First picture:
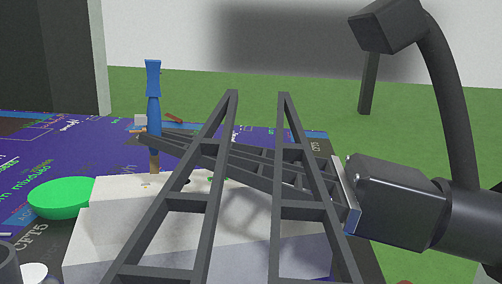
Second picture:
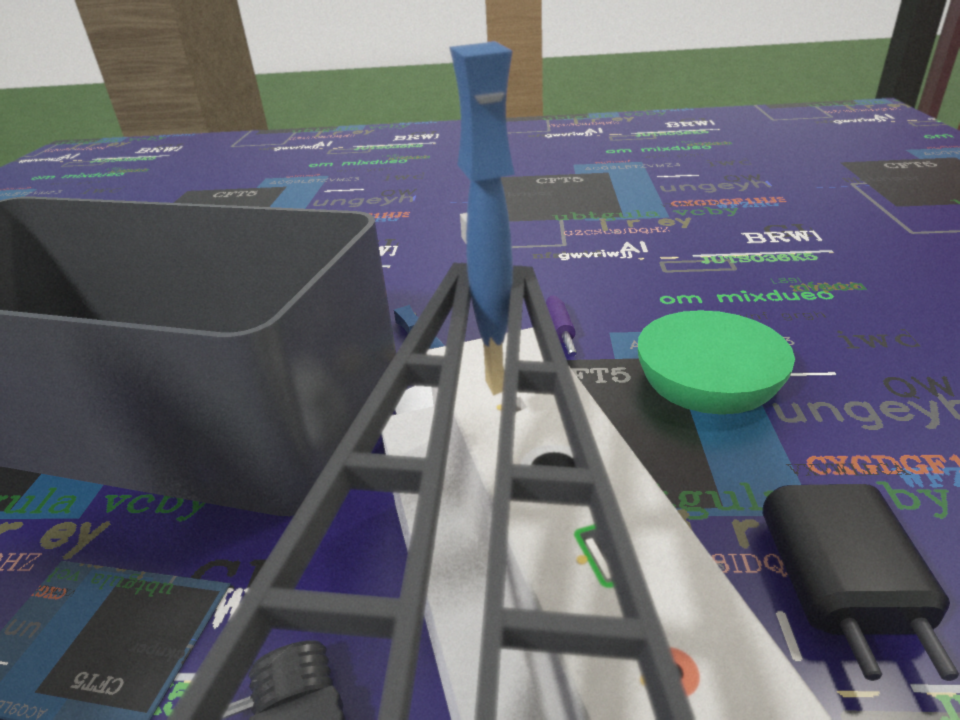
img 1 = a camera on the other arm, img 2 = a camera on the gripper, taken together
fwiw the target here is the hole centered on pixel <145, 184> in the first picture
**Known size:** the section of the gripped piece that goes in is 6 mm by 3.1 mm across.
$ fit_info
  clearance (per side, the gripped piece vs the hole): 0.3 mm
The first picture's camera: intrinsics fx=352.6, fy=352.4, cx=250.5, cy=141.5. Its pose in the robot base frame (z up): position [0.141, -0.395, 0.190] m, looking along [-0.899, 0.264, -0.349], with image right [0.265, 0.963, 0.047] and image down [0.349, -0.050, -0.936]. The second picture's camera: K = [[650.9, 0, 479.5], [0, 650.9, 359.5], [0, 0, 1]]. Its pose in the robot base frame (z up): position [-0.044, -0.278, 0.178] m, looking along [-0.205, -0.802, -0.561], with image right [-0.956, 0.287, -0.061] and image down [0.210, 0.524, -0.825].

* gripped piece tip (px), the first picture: x=154, y=173
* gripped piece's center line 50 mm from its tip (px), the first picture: x=153, y=98
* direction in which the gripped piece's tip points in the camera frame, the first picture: [-0.08, 0.94, 0.34]
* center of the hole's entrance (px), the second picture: x=517, y=403
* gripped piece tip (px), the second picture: x=495, y=387
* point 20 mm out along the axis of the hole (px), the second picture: x=514, y=337
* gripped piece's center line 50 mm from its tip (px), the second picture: x=485, y=180
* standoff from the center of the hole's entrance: 11.5 mm
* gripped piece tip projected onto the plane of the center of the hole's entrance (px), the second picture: x=497, y=425
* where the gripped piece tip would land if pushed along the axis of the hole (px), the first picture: x=155, y=188
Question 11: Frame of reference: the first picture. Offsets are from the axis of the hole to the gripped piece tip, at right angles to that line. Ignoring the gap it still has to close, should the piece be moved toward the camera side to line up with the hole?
No
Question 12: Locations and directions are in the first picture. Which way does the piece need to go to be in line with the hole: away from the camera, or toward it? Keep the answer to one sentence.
It needs to go away from the camera.
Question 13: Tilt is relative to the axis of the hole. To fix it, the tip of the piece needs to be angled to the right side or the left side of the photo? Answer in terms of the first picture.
It needs to be angled to the right side.
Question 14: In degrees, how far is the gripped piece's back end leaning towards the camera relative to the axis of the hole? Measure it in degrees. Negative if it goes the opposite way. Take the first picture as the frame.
0
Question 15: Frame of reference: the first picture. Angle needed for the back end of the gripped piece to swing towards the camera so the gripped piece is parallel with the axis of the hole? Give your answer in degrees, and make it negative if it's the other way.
0
